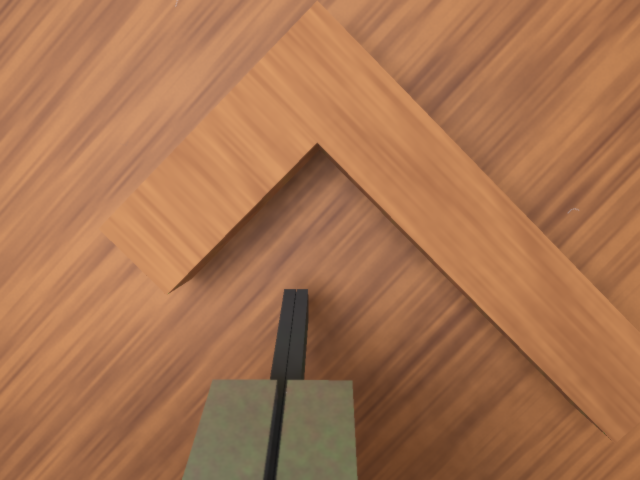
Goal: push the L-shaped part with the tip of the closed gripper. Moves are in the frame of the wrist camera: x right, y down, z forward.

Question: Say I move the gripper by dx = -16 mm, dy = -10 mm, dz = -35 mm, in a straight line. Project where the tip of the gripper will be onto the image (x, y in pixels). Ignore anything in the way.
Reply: [218, 275]

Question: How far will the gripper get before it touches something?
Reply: All the way

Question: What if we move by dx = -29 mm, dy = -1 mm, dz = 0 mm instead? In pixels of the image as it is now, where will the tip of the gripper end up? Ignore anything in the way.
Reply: [196, 299]

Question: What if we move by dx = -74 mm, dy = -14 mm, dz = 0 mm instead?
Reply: [42, 252]
